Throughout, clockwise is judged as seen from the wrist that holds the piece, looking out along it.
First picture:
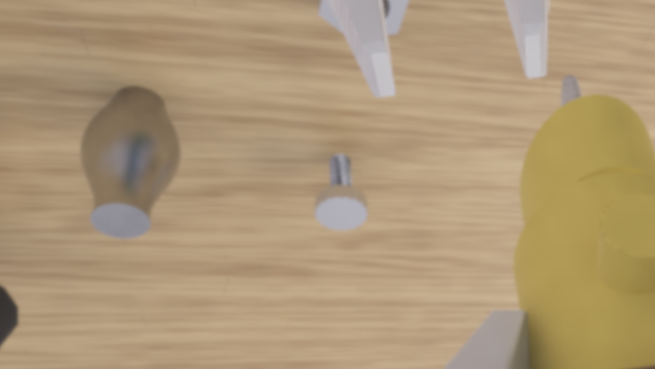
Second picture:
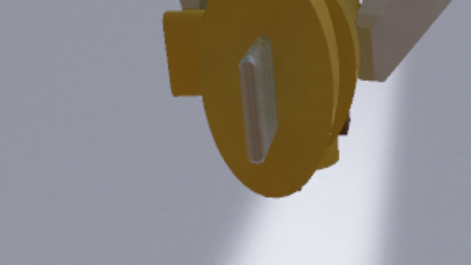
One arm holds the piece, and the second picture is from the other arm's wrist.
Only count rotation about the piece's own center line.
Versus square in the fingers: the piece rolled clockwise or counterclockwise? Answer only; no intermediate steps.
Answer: Clockwise
